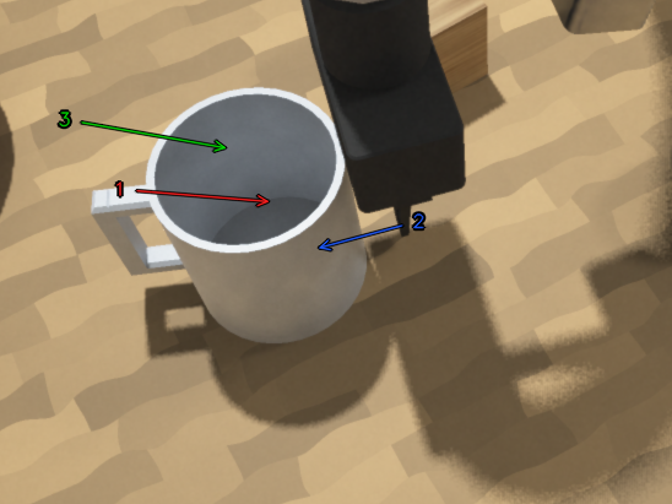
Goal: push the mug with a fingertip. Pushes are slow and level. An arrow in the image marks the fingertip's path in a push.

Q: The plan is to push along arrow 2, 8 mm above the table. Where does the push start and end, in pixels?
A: From [402, 225] to [320, 247]

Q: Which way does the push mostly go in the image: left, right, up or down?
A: left

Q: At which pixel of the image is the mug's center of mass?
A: [256, 229]

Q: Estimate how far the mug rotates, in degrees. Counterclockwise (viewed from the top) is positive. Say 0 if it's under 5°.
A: 0
